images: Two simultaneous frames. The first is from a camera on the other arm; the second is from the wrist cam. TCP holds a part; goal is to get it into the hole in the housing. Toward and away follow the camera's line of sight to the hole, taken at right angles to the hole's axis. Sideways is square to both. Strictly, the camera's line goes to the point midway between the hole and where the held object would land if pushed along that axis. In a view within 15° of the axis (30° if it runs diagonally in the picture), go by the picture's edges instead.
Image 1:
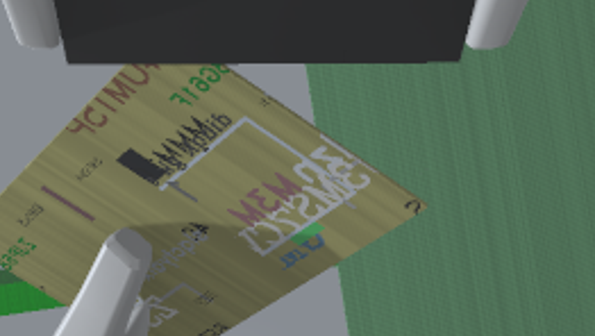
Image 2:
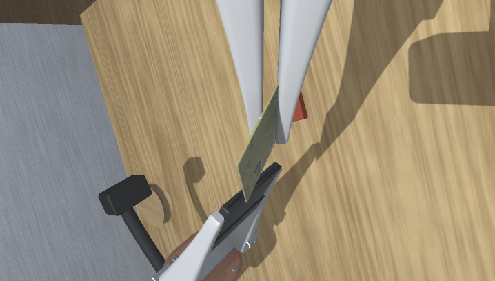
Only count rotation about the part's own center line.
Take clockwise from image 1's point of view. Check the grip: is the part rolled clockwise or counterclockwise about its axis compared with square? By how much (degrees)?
26° counterclockwise

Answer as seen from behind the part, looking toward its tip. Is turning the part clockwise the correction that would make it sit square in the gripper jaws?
No

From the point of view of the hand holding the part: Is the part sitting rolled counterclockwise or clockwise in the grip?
Clockwise
